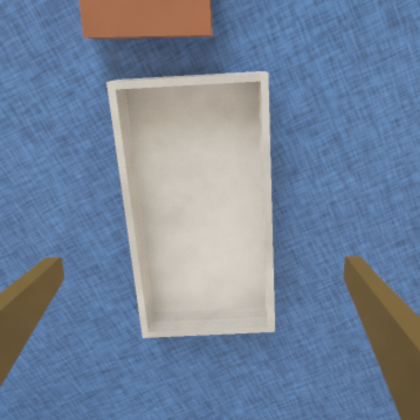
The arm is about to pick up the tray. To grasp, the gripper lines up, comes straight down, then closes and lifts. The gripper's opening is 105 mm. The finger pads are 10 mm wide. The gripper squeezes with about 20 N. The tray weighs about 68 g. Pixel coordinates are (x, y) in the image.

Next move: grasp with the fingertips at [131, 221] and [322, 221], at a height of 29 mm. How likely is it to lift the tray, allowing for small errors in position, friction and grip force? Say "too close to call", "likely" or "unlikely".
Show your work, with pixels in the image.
Way in: clear.
Between the pads: nothing. They close 7 mm short of it.
Answer: unlikely
